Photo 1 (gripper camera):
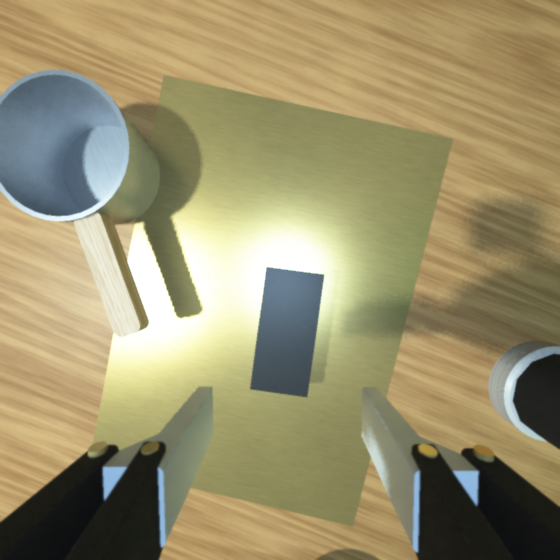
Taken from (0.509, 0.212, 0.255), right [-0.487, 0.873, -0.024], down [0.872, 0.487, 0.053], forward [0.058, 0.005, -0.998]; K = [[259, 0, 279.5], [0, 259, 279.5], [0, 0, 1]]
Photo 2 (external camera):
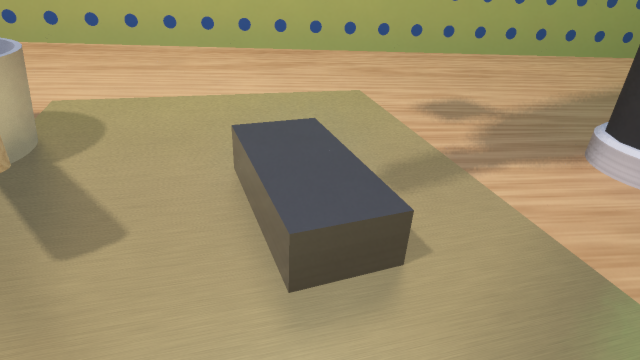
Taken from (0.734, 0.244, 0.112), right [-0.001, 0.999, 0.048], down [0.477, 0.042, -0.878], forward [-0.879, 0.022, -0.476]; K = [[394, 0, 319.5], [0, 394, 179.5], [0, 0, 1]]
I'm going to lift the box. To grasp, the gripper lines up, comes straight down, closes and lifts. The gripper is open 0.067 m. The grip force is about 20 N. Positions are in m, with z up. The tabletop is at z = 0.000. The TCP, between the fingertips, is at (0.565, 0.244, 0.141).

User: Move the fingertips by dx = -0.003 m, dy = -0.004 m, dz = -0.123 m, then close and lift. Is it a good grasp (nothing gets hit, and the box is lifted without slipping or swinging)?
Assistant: Yes.

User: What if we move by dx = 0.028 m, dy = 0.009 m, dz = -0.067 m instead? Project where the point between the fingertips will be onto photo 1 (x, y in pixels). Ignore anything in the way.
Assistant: (278, 398)

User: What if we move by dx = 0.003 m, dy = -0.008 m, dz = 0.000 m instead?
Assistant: (268, 408)

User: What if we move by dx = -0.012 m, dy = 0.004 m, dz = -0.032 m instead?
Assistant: (303, 365)

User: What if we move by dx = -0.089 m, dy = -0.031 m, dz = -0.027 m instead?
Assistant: (317, 215)
